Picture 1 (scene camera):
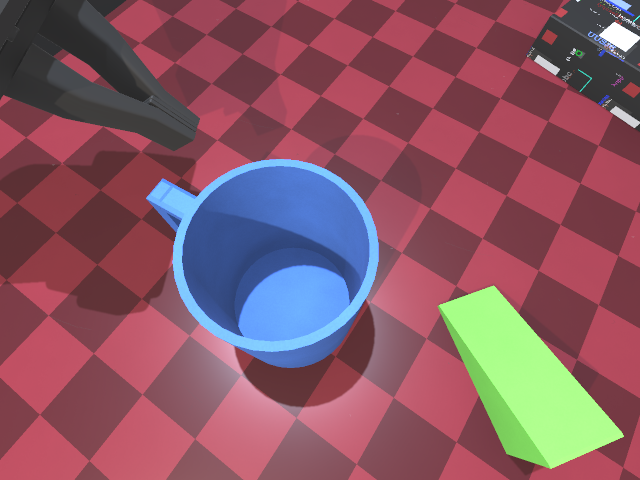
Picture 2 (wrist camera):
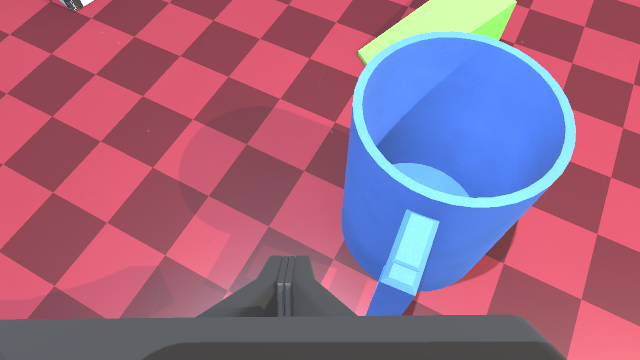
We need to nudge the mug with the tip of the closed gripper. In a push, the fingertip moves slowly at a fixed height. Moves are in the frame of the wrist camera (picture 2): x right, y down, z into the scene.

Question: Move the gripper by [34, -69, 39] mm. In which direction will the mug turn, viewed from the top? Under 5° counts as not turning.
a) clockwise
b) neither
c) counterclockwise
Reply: a

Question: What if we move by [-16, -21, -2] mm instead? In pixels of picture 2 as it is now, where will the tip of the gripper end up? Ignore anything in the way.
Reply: [240, 219]

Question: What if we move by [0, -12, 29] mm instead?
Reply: [294, 234]

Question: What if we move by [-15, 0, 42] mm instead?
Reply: [263, 259]

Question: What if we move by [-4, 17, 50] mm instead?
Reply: [287, 293]

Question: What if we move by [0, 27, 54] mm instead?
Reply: [297, 313]

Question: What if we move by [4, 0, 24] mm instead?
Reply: [303, 267]

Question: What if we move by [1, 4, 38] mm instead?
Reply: [297, 269]

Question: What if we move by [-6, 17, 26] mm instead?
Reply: [277, 309]
